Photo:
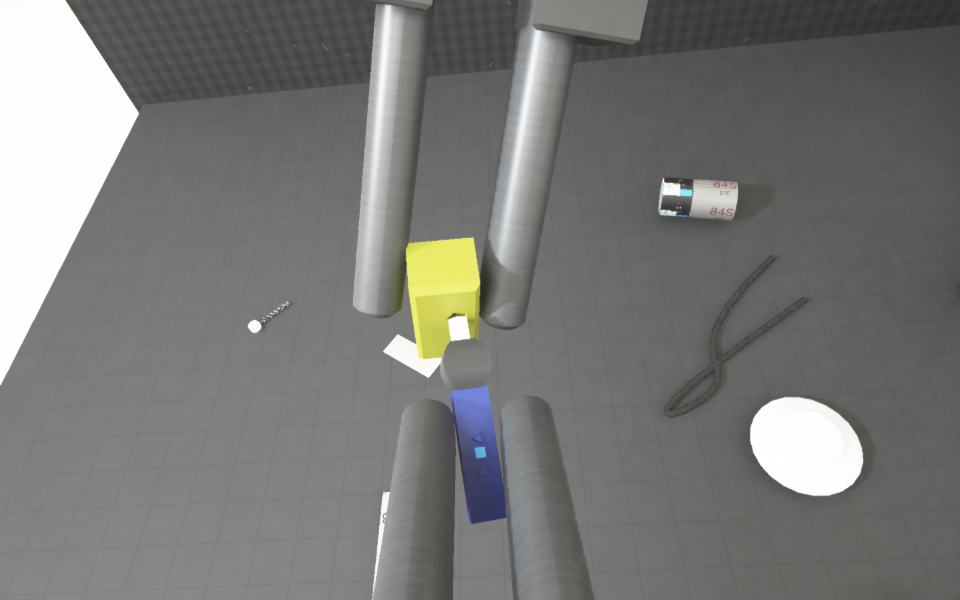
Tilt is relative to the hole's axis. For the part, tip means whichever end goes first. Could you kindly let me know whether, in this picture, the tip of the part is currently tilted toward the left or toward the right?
The tip is tilted toward the left.
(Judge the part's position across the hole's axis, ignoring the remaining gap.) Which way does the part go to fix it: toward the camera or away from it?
Away from the camera, 1.4 mm.
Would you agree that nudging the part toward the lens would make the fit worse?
Yes
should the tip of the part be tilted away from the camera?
yes
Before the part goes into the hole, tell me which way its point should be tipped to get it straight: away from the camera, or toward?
Away
